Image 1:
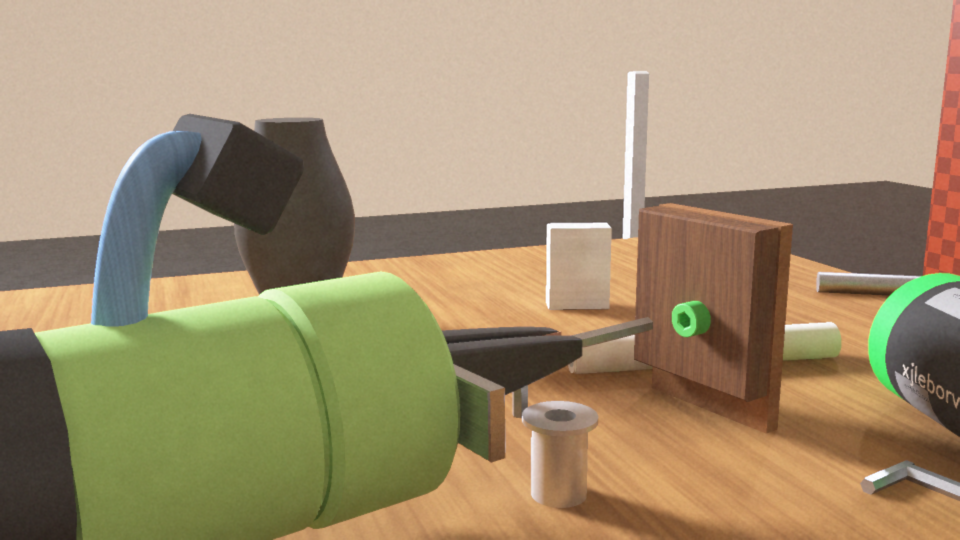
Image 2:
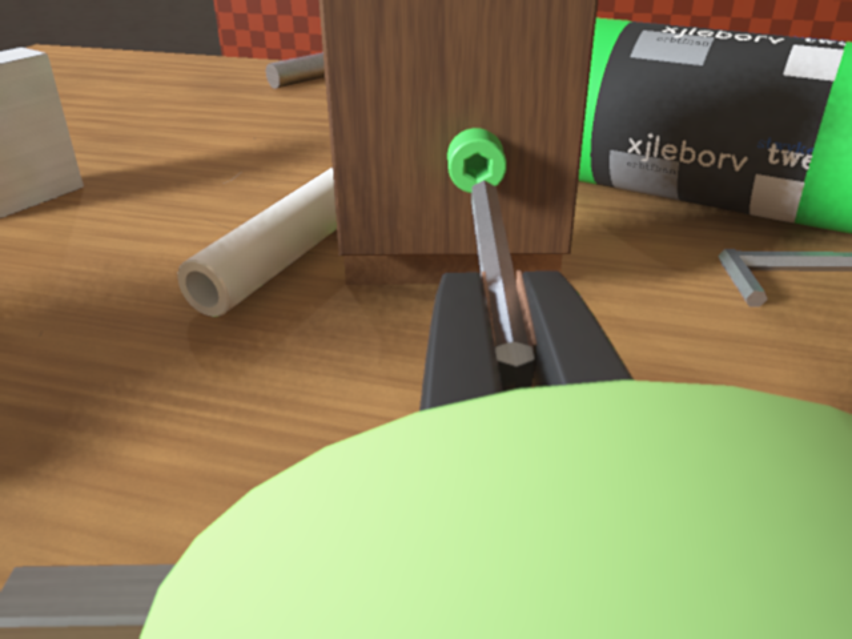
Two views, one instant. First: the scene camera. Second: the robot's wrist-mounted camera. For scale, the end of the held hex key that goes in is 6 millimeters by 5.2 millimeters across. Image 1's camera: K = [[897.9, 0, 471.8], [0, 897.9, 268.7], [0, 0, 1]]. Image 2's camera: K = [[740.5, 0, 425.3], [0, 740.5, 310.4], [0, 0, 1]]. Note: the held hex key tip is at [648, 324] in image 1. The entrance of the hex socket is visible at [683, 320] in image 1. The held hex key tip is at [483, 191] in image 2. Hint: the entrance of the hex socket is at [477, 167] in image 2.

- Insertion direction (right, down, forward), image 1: [0.82, -0.14, 0.55]
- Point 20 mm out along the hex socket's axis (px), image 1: [648, 329]
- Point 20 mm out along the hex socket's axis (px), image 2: [482, 201]
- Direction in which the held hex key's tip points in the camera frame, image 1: [0.82, -0.14, 0.56]
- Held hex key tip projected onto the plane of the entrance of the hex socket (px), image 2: [477, 158]
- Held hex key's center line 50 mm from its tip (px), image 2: [504, 317]

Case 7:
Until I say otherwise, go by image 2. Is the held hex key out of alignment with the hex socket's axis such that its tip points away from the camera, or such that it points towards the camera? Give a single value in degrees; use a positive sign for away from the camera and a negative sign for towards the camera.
0
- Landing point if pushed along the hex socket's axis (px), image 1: [684, 315]

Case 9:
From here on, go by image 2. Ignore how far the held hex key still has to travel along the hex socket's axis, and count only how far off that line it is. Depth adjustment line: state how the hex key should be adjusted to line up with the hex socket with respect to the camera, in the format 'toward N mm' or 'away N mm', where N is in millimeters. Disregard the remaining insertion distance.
away 2 mm

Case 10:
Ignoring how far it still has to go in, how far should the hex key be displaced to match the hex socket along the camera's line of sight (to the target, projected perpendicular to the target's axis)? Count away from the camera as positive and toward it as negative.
+2 mm
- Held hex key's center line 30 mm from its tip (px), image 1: [591, 338]

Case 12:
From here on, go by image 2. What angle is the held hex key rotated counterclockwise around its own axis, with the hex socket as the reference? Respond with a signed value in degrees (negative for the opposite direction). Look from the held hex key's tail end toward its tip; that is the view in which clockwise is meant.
1
